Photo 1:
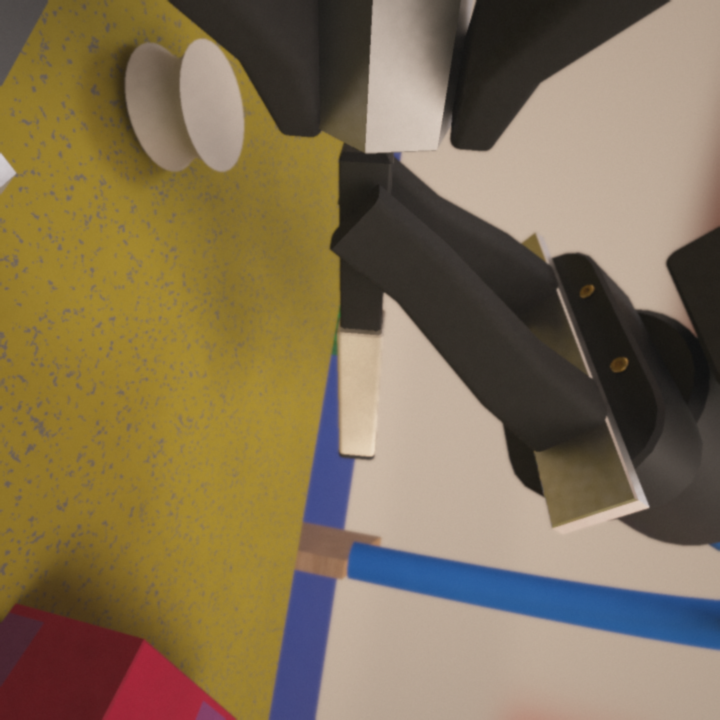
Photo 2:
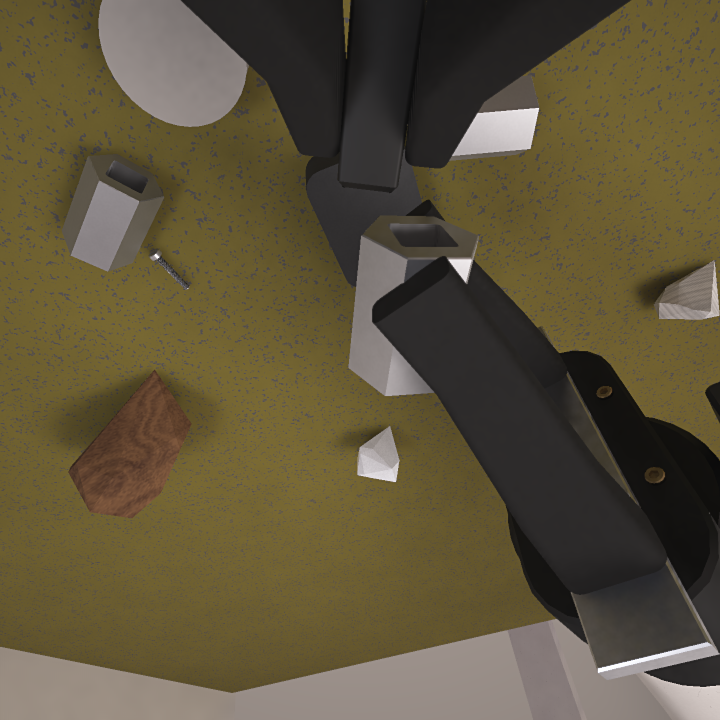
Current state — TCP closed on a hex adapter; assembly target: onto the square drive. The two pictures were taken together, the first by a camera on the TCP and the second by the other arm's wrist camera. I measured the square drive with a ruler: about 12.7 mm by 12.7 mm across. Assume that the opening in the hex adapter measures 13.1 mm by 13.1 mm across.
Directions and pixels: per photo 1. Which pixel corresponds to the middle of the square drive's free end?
[367, 145]

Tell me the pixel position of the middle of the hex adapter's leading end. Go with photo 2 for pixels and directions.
[422, 234]

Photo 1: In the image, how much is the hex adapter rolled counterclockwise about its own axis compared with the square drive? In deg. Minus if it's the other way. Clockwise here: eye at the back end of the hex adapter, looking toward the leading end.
-13.5

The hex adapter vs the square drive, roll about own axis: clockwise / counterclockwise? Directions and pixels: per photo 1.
Clockwise

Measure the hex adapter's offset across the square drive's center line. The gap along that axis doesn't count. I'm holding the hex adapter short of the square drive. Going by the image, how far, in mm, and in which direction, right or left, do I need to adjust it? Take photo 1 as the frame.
4.0 mm, left

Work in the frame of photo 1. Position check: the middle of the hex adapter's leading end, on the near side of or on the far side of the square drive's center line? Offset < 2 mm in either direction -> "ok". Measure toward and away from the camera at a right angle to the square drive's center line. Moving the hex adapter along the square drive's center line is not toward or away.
Near side

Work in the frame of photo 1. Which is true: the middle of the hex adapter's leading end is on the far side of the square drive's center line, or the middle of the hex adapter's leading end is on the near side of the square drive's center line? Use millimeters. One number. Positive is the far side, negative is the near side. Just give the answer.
-13.6

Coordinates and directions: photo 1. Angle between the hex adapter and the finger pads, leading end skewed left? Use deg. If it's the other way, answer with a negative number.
0.0

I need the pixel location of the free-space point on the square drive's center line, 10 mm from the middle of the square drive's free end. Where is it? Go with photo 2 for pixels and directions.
[362, 226]

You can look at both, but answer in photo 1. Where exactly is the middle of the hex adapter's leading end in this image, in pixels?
[386, 128]

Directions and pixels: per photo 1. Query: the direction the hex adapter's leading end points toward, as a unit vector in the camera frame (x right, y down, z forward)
[-0.04, 0.69, 0.72]

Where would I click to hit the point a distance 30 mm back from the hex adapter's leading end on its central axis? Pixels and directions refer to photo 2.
[402, 345]

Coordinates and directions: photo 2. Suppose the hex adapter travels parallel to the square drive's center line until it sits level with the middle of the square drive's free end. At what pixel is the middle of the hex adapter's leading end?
[429, 197]

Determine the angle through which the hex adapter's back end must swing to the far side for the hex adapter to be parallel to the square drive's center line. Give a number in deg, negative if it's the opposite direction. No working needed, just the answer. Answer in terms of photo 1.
1.0

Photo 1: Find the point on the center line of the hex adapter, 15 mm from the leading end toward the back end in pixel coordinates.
[393, 41]

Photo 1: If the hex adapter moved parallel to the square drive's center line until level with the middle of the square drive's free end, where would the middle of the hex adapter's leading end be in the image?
[384, 169]

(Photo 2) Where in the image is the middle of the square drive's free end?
[367, 182]

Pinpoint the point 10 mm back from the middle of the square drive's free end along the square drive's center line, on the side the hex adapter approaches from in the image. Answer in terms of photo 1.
[368, 98]
